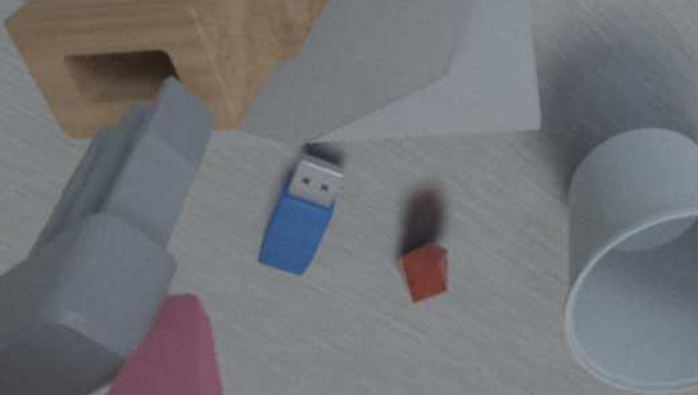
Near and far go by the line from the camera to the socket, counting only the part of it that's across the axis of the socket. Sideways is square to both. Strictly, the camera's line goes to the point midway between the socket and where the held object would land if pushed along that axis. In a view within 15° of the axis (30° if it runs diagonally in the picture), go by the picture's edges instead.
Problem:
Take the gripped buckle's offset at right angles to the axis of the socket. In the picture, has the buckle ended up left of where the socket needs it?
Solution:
No

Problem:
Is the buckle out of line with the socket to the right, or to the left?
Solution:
right

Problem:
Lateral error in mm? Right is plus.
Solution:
7.1 mm

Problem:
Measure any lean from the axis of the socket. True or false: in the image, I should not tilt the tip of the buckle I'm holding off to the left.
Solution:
True

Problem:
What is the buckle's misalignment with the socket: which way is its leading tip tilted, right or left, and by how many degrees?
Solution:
Left, 7 degrees

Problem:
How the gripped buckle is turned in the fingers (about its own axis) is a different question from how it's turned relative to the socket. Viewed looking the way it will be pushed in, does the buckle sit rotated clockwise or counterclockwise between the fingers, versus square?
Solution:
counterclockwise

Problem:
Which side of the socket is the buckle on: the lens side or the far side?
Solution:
the lens side

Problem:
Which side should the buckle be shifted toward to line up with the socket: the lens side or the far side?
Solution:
the far side

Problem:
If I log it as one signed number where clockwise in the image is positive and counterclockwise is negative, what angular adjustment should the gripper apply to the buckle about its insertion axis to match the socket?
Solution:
28°
